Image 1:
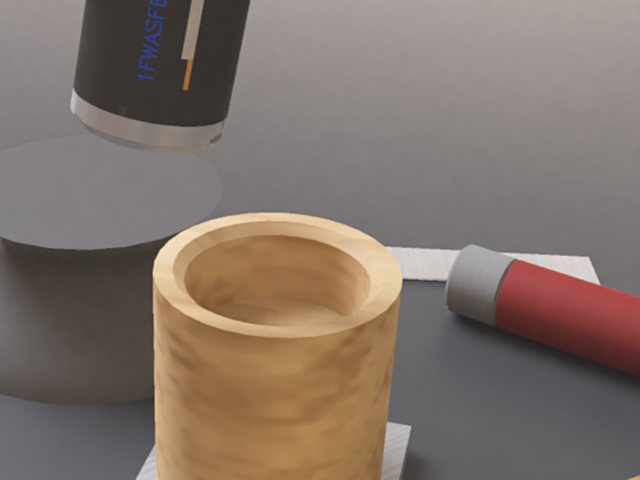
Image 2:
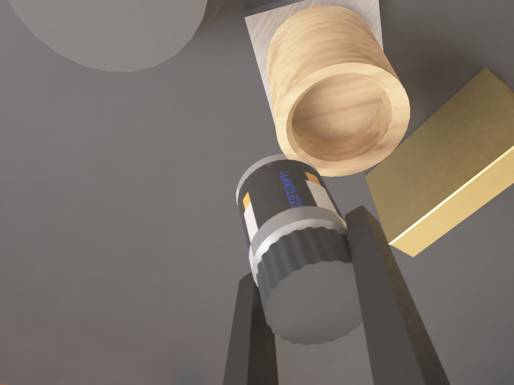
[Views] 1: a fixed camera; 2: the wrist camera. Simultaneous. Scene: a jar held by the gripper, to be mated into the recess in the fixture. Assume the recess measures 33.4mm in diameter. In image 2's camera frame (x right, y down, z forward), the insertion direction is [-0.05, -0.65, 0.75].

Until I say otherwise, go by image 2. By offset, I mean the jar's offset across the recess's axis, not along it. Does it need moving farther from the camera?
No.
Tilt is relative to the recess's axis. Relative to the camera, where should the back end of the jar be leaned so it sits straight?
Away from the camera
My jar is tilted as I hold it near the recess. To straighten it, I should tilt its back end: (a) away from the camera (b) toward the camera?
a
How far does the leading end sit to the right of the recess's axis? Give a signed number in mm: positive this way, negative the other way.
-24.0
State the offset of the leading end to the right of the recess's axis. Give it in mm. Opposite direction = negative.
-24.0
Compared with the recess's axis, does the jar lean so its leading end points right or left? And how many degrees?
Left, 7.9°
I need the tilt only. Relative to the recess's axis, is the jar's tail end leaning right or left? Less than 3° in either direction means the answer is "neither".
Right
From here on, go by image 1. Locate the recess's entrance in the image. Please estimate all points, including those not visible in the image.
(278, 269)
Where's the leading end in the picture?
(146, 129)
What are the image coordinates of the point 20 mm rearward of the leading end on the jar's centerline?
(166, 15)
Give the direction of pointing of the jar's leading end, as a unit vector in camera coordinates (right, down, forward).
[-0.22, 0.90, 0.37]
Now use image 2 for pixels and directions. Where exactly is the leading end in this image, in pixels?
(278, 189)
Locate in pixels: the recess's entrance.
(342, 124)
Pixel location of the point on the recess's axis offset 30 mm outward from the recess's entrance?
(362, 183)
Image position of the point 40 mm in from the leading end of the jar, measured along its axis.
(311, 278)
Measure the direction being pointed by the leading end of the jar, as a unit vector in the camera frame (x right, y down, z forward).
[-0.15, -0.52, 0.84]
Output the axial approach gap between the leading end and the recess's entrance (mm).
23.7 mm
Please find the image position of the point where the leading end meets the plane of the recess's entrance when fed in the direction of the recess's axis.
(272, 143)
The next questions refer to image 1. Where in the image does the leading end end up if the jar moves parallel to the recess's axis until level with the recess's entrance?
(148, 251)
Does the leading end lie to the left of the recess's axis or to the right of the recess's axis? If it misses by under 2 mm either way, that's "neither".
Left
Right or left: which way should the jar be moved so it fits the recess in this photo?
right
